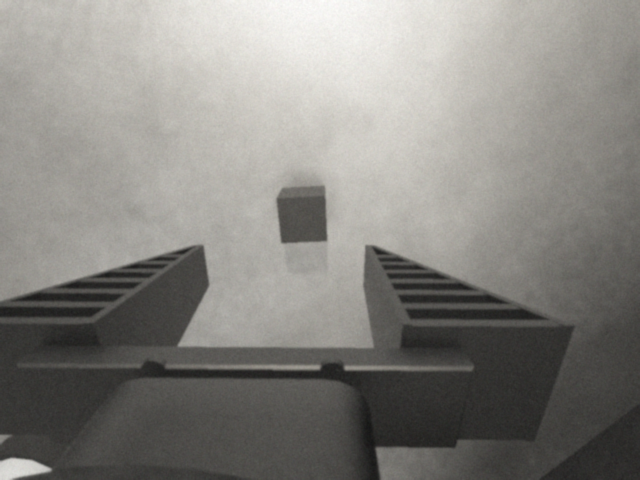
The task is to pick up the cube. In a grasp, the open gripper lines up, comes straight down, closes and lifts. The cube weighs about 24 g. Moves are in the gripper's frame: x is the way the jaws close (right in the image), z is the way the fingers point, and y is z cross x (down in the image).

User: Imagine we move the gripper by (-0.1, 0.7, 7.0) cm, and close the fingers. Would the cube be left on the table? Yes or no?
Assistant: Yes

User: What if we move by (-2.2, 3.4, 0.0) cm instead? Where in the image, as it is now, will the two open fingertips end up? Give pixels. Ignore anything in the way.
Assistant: (165, 335) and (308, 336)

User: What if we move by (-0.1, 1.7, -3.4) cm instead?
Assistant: (172, 361) and (370, 363)

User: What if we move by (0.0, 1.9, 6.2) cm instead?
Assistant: (247, 247) and (350, 248)

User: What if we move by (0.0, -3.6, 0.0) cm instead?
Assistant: (192, 172) and (369, 172)

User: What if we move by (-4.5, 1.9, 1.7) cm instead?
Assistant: (130, 286) and (262, 286)

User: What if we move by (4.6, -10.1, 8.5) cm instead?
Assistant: (323, 21) and (442, 20)

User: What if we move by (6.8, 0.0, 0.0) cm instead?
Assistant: (379, 266) and (539, 266)

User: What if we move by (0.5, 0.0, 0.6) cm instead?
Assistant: (223, 259) and (374, 259)
